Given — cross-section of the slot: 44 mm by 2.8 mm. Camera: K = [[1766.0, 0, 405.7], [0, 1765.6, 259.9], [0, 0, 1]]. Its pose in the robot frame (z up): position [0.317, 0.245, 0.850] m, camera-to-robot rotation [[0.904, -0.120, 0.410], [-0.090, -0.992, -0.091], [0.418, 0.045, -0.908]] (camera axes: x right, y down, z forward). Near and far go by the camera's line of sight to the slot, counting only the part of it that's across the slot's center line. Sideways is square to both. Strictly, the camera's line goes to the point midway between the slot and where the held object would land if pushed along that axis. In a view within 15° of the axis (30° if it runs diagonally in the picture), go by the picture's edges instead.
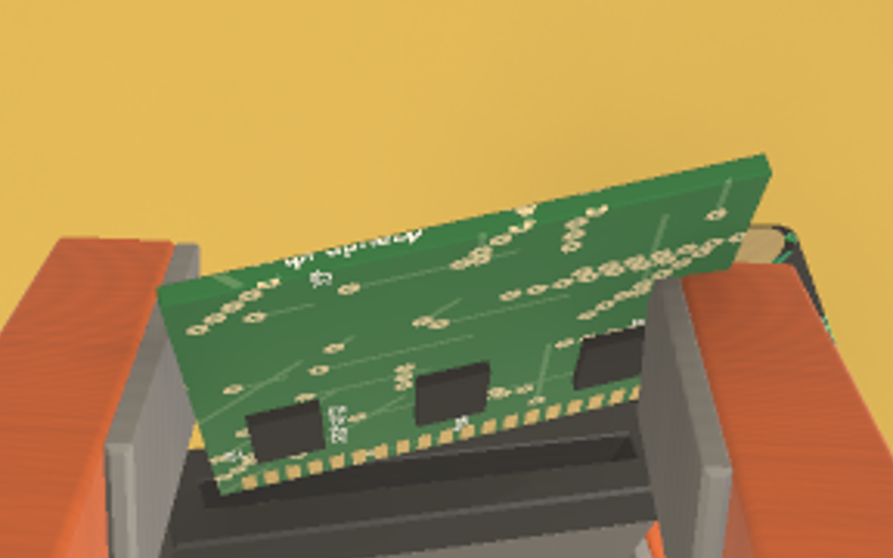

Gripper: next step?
Tilt the held PCB's tail end 7° right and 20° to the far side, pivoting on its leading end. Then push it straight in.
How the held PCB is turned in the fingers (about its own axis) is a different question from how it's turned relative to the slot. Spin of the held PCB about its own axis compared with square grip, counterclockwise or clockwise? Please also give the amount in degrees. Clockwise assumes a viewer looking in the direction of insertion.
counterclockwise, 16°
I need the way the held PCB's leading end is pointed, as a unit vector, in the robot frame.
[0.32, -0.48, -0.82]
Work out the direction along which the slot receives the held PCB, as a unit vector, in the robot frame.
[0.00, -0.64, -0.77]
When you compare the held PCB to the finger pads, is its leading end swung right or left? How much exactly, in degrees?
0°
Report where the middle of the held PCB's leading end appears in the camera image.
[449, 434]
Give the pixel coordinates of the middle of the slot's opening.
[428, 468]
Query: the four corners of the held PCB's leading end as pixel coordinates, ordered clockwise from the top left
[220, 478], [668, 375], [673, 391], [224, 495]
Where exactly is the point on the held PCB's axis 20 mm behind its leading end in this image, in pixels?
[456, 358]
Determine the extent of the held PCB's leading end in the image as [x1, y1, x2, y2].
[220, 375, 673, 495]
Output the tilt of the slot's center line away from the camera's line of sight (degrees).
35°
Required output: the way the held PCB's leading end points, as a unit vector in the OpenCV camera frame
[-0.01, 0.40, 0.92]
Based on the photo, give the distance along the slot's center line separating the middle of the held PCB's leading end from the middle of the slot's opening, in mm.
7 mm
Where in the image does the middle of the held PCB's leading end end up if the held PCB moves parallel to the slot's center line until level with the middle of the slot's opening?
[429, 472]
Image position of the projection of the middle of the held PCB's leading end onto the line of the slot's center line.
[448, 430]
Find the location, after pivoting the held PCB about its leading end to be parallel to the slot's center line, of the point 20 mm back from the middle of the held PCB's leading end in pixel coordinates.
[517, 306]
